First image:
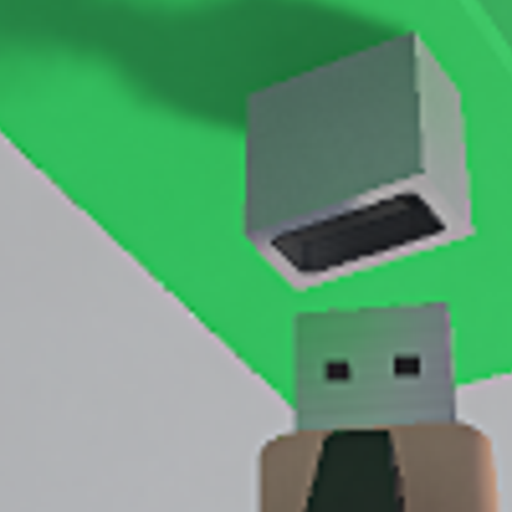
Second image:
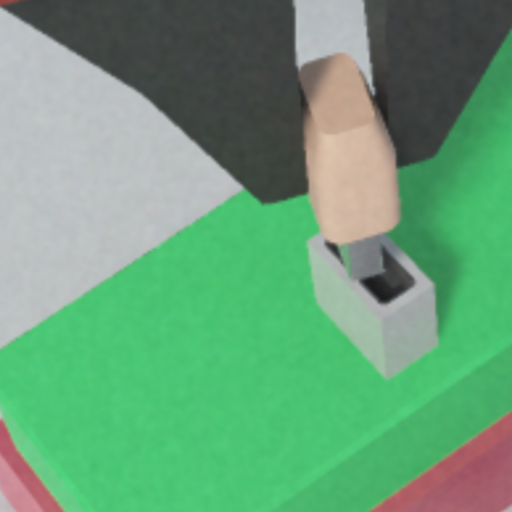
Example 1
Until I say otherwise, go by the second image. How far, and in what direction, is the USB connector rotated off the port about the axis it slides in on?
20.2 degrees clockwise
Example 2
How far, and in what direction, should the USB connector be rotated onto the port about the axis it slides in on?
20.2 degrees counterclockwise
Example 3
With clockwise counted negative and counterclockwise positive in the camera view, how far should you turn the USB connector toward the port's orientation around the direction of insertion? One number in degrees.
+20.2°
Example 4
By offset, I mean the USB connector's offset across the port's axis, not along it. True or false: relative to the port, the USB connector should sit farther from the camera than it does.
True
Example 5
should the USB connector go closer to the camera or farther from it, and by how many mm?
farther from the camera, 1.2 mm
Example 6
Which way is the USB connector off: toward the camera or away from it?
Toward the camera, 1.2 mm.
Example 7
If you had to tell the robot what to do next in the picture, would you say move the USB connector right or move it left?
I'd say move it right.
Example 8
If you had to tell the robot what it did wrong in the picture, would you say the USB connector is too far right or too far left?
I'd say it's too far left.
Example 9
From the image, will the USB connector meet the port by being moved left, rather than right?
No
